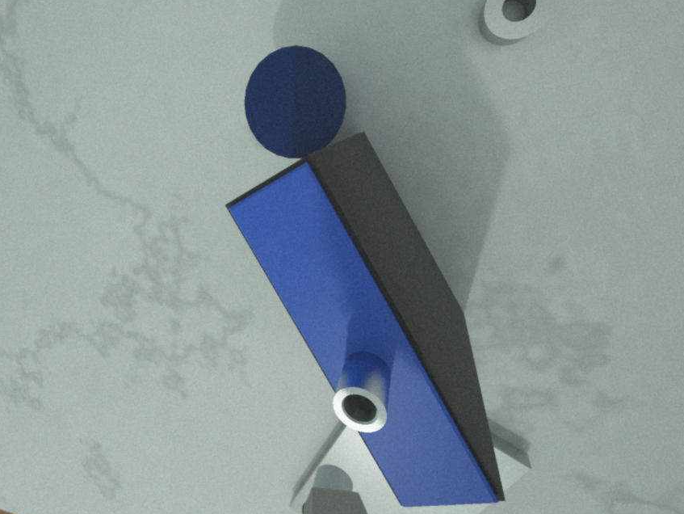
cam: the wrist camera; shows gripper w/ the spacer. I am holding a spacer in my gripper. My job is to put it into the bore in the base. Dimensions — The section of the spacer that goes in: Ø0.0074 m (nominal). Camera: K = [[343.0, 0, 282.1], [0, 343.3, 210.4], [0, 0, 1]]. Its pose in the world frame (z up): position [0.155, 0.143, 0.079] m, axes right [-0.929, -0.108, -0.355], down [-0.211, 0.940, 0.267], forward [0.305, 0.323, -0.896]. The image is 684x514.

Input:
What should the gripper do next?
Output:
Shift the spacer 2.0 mm right and 2.4 mm closer to the camera. Then guide it straight in.
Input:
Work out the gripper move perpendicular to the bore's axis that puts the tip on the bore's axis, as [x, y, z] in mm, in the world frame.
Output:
[-2.0, -2.4, 0.0]
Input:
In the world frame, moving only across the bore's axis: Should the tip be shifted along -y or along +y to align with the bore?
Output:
-y
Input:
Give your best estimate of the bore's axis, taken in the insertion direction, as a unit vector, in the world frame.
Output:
[0.00, 0.00, -1.00]
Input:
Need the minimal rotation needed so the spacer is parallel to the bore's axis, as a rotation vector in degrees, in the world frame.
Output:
[0, 0, 0]
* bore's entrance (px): x=359, y=409
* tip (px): x=334, y=479
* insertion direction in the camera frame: [0.36, -0.27, 0.90]
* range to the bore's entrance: 9.6 cm
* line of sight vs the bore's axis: 45.8 deg
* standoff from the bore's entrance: 16.3 mm
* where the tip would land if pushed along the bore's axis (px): x=349, y=414
